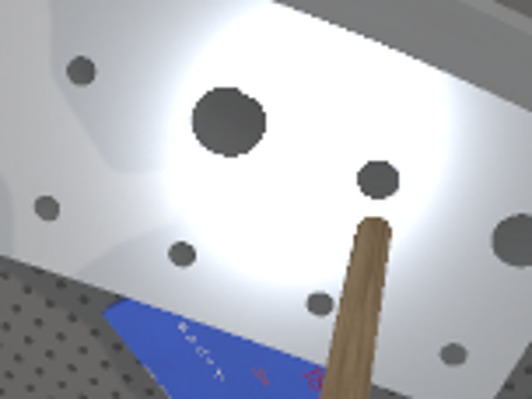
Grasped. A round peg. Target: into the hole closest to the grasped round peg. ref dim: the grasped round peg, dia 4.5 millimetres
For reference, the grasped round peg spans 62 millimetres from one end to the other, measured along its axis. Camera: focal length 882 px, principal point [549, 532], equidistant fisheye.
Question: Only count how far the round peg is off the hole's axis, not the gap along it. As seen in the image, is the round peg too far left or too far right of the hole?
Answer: Too far right
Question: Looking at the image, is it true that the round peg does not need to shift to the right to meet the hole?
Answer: Yes
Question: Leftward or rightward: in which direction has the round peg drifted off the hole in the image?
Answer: Rightward
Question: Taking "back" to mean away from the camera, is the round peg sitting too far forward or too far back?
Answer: too far back
